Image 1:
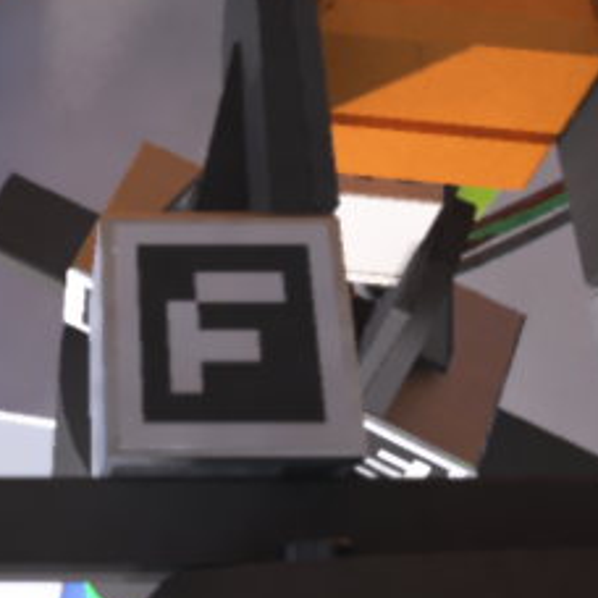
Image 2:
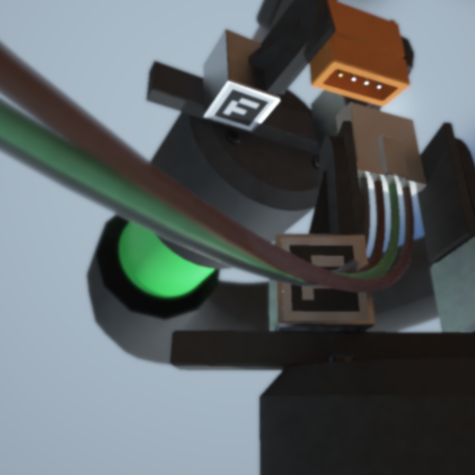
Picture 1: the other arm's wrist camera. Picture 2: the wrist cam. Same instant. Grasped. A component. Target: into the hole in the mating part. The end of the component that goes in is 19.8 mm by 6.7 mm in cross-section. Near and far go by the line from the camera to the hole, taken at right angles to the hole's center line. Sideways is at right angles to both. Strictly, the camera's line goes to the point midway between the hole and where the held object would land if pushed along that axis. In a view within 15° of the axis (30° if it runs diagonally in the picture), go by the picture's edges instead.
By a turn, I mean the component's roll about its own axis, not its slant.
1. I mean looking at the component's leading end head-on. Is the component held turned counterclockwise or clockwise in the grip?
Counterclockwise
